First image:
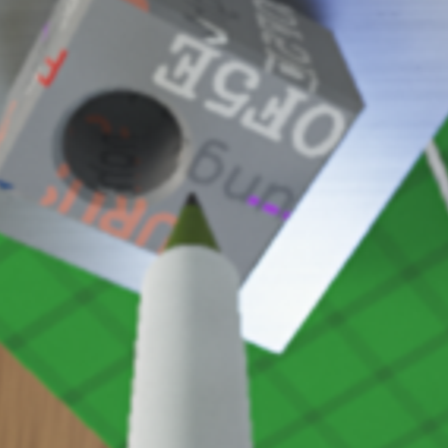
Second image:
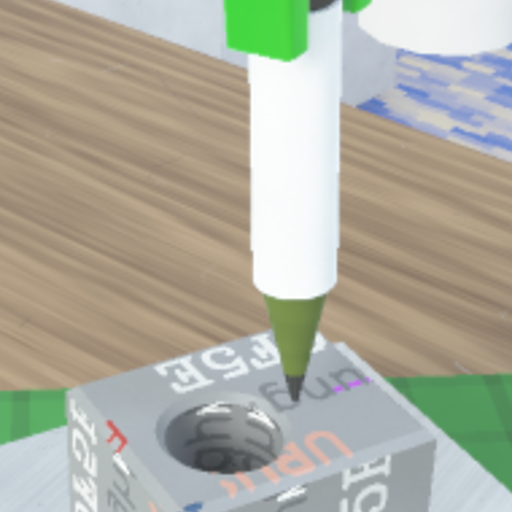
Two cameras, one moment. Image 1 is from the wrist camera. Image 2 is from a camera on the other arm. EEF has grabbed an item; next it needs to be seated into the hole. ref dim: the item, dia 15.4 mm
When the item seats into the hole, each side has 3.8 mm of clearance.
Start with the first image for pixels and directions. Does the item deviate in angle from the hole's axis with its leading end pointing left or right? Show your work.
Leading end at (192, 195)
50 mm back along its center line: (190, 387)
If it were straight, that would be at (205, 396)
The difference has a component of 14.5 px left
At about 7.33 px/mm, that's 14.5 / 7.33 = 2.0 mm
Its back end leans asin(2.0 / 50) = 2° that way, so its leading end points right
Answer: Right

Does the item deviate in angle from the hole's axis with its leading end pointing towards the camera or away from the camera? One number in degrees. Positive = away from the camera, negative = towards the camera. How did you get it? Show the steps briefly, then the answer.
If it were straight, the item would be seen about 33° from end-on
It's seen about 31° from end-on
Its back end leans 33 - 31 = 2° towards the camera, so its leading end points away from the camera
Answer: 2

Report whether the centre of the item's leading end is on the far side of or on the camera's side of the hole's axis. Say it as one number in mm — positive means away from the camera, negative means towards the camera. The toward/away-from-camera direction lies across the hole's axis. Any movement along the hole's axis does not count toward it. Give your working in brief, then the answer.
The first image: leading end at (192, 195), hole at (122, 149)
The second image: leading end at (294, 398), hole at (224, 431)
Let g be the gap along the axis, d the offset away from the first image's camera, and s the offset to the right in the first image
s ≈ 12.8 mm
In the first image it looks 7.7 mm out along the axis: 0.5 g + 0.86 d - 0.06 s = 7.7
In the second image it looks 6.7 mm out along the axis: 0.8 g - 0.31 d + 0.51 s = 6.7
Solving: g = 3.3 mm, d = 7.9 mm
Answer: 7.9

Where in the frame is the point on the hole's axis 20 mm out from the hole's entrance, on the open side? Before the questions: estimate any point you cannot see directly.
(118, 210)

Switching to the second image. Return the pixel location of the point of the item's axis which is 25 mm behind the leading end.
(294, 290)

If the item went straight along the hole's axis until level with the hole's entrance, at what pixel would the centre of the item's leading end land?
(294, 412)

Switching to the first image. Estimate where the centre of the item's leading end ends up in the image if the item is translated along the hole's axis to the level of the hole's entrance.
(191, 186)

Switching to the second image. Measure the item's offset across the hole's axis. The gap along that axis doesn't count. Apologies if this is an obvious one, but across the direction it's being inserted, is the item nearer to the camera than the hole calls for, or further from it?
further
